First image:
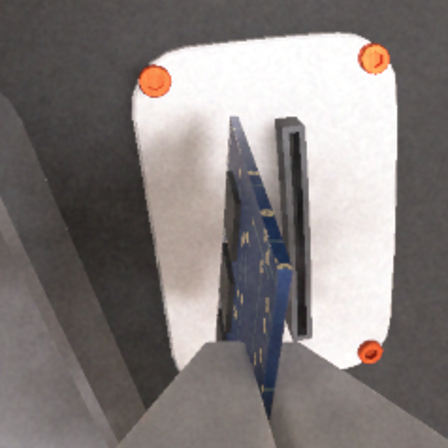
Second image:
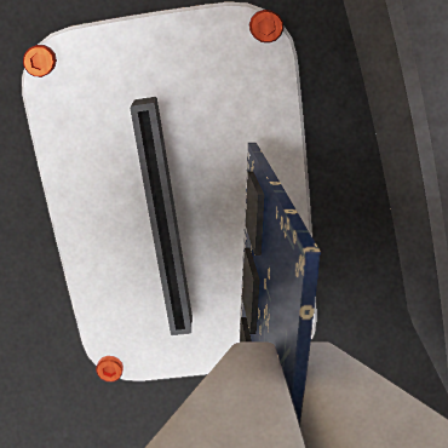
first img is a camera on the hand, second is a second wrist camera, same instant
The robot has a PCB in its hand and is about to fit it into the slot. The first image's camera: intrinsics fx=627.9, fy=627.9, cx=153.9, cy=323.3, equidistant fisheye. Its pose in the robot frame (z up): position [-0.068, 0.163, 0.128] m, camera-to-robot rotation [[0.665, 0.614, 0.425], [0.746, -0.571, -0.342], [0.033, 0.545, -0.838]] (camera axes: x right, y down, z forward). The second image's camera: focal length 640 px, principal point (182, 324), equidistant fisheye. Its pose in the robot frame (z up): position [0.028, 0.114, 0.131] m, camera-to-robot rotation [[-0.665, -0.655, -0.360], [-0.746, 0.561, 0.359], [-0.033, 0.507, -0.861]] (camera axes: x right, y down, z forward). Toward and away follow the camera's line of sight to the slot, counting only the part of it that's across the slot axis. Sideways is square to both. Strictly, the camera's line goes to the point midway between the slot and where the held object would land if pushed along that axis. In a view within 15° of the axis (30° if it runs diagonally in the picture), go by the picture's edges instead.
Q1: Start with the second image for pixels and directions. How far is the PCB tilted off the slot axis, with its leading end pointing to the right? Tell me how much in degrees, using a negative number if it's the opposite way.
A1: -3
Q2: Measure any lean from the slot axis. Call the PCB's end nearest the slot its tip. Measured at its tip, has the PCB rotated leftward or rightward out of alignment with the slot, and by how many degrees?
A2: Leftward, 3°
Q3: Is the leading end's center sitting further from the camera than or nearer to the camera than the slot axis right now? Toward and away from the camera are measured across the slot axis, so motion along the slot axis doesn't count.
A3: further
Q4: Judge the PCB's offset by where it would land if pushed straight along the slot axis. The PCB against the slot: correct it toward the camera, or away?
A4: toward the camera
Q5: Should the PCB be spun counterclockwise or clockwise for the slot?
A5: Counterclockwise
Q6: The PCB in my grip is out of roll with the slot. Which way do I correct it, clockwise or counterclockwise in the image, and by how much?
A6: Counterclockwise, by 9°.
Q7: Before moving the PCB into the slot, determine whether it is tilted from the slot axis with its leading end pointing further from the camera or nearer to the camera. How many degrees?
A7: further, 2 deg
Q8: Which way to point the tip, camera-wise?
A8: Toward the camera.
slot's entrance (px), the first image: (299, 242)
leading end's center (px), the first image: (226, 232)
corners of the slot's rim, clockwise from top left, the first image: (288, 133), (299, 131), (306, 335), (297, 336)
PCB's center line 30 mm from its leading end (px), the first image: (242, 321)
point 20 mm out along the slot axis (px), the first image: (324, 289)
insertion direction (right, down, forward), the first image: [-0.03, -0.54, 0.84]
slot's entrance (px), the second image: (162, 227)
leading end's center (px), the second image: (246, 261)
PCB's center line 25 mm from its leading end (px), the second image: (262, 321)
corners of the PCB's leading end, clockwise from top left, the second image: (247, 144), (256, 144), (244, 363), (237, 363)
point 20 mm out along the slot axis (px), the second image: (156, 270)
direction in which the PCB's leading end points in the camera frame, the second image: [-0.01, -0.47, 0.88]
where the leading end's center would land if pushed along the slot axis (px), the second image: (245, 250)
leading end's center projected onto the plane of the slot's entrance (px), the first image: (222, 221)
